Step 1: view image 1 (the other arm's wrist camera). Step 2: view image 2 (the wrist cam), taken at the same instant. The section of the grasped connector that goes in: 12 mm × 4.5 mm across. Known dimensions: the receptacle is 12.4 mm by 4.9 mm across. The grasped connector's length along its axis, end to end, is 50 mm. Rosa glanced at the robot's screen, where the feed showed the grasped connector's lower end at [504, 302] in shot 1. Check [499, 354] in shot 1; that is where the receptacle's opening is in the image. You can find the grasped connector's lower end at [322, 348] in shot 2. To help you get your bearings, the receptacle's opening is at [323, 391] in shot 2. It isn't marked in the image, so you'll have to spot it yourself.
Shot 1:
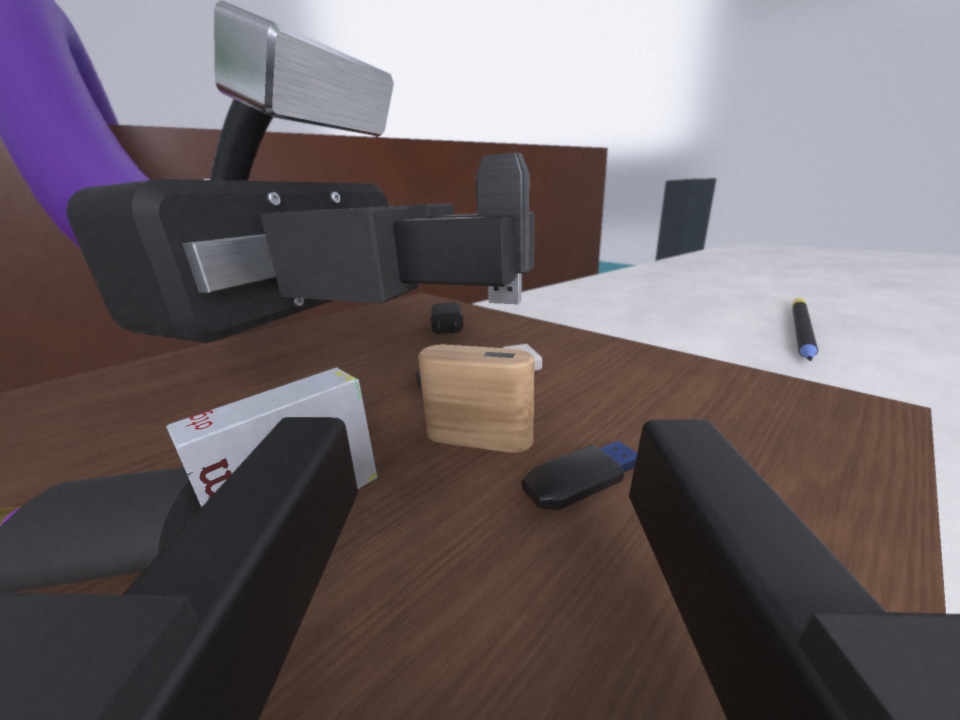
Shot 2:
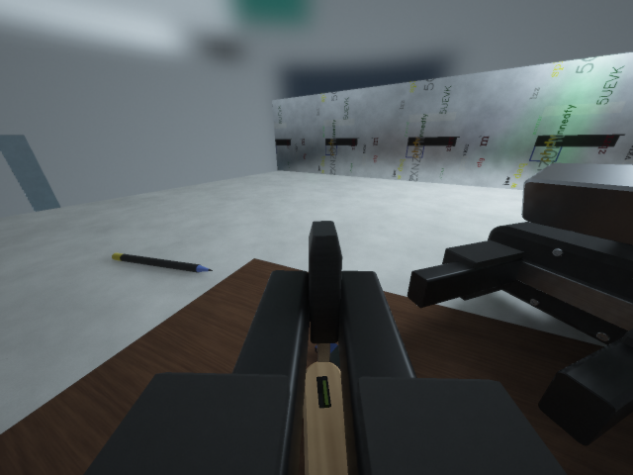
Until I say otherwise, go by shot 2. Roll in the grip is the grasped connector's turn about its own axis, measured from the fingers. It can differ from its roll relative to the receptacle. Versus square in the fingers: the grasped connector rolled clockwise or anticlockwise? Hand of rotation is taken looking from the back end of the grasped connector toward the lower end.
Anticlockwise
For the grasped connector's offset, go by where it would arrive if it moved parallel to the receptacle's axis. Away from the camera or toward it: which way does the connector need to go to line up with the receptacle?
toward
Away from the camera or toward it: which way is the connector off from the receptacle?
away
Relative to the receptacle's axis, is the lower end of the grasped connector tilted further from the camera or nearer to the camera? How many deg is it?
Nearer, 0.3 degrees
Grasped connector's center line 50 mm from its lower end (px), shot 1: [502, 155]
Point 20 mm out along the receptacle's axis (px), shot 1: [497, 307]
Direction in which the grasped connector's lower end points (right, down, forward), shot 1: [0.04, 0.92, 0.40]
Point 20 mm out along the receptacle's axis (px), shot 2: [323, 358]
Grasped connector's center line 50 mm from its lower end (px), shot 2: [324, 228]
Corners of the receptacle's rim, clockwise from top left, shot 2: [316, 376], [327, 375], [331, 407], [319, 408]
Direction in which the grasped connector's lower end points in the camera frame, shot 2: [0.00, 0.91, 0.41]
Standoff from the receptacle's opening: 22.1 mm
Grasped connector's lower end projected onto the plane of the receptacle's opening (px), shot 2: [322, 384]
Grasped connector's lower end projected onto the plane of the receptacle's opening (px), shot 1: [505, 355]
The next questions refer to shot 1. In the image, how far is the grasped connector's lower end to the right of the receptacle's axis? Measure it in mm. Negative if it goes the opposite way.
2.7
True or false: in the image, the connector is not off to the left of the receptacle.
True
